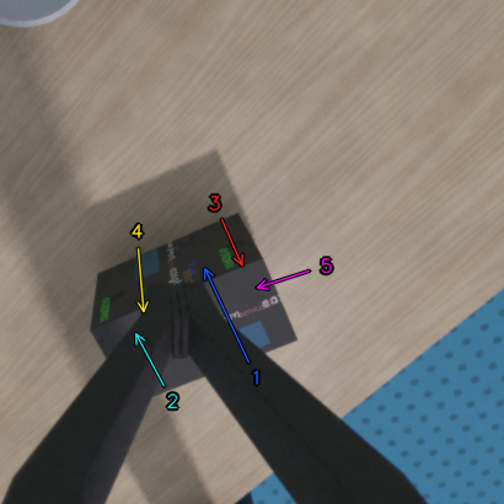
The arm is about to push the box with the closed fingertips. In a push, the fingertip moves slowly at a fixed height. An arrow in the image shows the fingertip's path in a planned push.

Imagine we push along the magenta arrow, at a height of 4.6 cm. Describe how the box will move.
It slides along with almost no turn.
